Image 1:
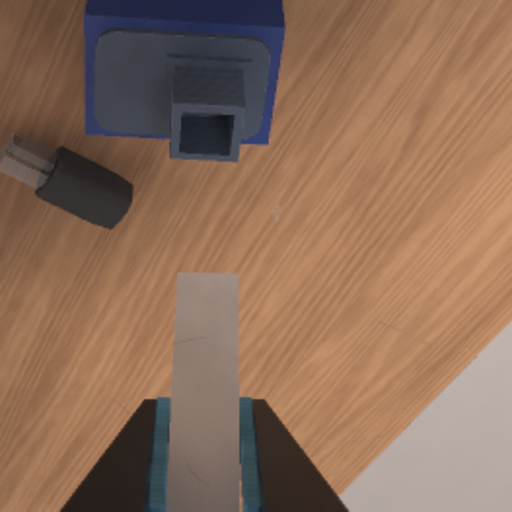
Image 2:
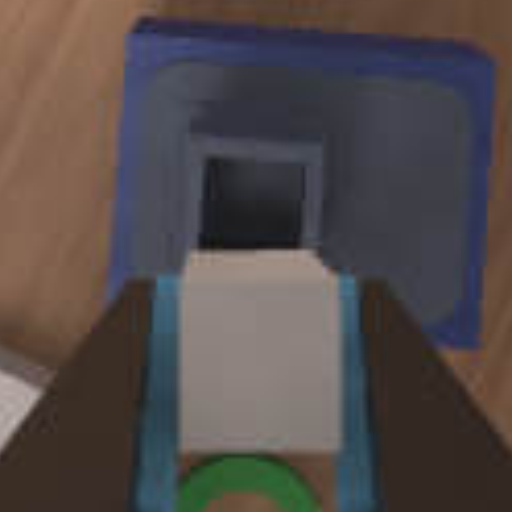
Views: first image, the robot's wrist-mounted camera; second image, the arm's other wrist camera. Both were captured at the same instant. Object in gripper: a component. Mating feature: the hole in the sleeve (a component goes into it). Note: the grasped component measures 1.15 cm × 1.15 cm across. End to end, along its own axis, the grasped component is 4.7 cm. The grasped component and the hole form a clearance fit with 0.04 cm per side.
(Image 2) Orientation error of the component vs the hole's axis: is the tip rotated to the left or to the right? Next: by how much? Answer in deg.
1 degree left
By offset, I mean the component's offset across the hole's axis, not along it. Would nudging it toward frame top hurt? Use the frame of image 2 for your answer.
No
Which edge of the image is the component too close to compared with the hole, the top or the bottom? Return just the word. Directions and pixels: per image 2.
bottom
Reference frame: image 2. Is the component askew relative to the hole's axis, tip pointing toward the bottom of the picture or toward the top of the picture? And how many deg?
8 degrees down
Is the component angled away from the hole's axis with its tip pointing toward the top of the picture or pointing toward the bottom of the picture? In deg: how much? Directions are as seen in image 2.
8 degrees down
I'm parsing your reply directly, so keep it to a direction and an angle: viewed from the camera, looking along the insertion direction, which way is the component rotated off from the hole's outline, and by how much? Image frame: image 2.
counterclockwise 4°
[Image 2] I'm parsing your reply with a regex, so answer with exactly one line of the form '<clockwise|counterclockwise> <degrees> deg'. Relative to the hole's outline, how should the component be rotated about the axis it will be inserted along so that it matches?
clockwise 4 deg
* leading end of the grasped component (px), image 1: (207, 290)
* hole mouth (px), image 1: (206, 134)
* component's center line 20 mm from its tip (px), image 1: (205, 384)
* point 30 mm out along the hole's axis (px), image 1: (206, 222)
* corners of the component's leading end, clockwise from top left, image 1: (177, 272), (238, 273), (236, 307), (178, 306)
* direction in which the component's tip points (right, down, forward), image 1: [0.02, -0.71, 0.70]
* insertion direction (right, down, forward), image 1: [0.00, -0.61, 0.79]
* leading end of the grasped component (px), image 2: (249, 314)
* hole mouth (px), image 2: (252, 211)
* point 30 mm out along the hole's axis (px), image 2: (251, 259)
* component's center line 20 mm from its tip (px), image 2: (253, 332)
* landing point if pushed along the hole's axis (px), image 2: (250, 221)
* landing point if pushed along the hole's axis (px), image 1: (207, 130)
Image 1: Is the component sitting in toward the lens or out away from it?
in
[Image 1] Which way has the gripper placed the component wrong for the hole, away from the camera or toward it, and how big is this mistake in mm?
Toward the camera, 1.2 mm.
